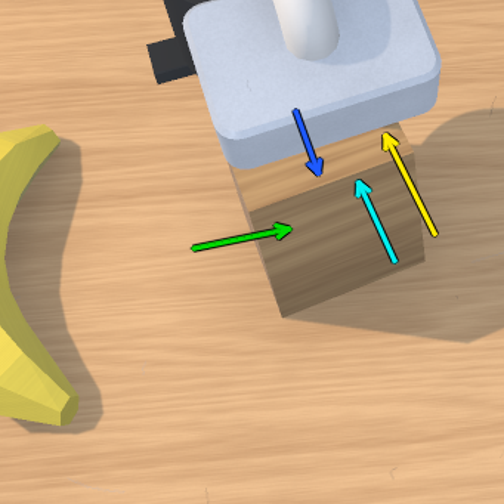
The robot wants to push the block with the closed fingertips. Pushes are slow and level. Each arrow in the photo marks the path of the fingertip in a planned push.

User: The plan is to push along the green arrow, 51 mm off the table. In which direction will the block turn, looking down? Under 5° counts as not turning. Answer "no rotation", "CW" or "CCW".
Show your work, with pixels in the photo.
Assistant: The push goes from (194, 248) to (288, 229).
In the photo, it goes mostly right.
The center of mass is at (322, 186). Projected to the push's height, it's at (316, 159).
The push's line passes below the center of mass.
Pushing right, below the center of mass, turns it counterclockwise.
Answer: CCW
